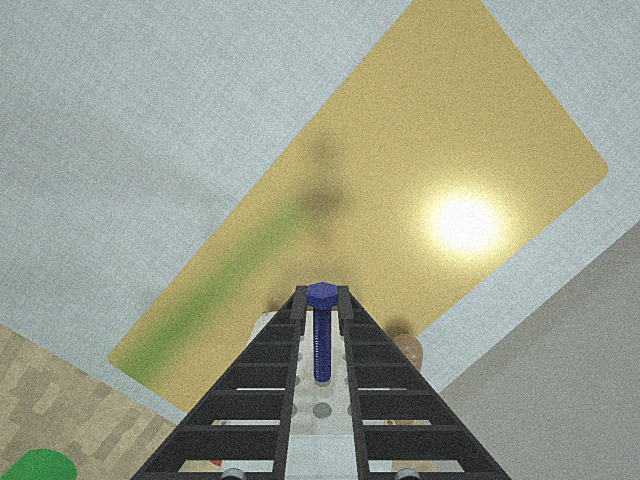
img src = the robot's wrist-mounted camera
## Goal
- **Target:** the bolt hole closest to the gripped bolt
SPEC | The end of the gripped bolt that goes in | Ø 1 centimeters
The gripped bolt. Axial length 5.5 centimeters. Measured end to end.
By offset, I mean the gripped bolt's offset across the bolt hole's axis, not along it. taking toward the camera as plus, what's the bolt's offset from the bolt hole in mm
+2 mm
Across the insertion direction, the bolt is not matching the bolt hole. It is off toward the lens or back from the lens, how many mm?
Toward the lens, 2 mm.
